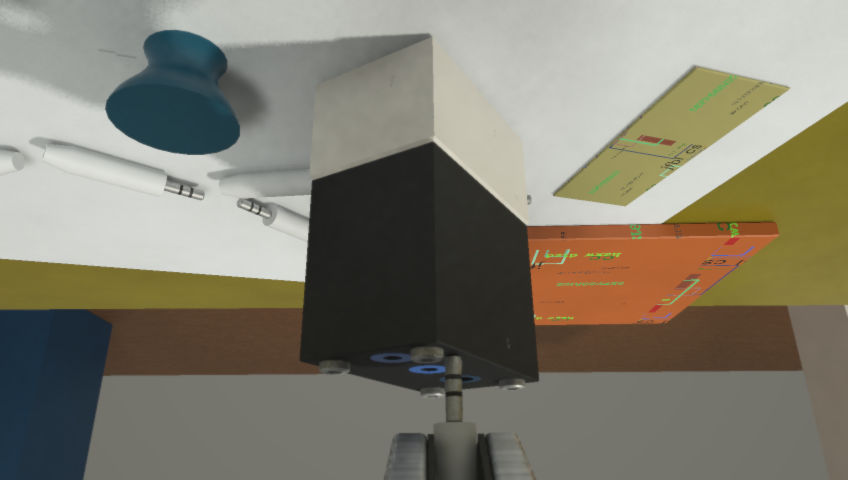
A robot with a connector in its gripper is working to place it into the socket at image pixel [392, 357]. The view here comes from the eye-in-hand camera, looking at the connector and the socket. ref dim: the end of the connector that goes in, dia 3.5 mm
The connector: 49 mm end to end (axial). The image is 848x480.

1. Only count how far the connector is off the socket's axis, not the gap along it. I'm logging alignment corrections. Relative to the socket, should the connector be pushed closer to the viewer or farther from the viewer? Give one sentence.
It should be pushed farther from the viewer.
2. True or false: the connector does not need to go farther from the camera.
False
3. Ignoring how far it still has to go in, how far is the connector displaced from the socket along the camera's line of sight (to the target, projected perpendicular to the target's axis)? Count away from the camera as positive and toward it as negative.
-2.6 mm
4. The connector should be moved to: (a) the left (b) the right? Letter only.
a
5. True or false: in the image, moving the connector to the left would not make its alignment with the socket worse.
True
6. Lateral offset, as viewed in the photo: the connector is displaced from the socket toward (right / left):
Right
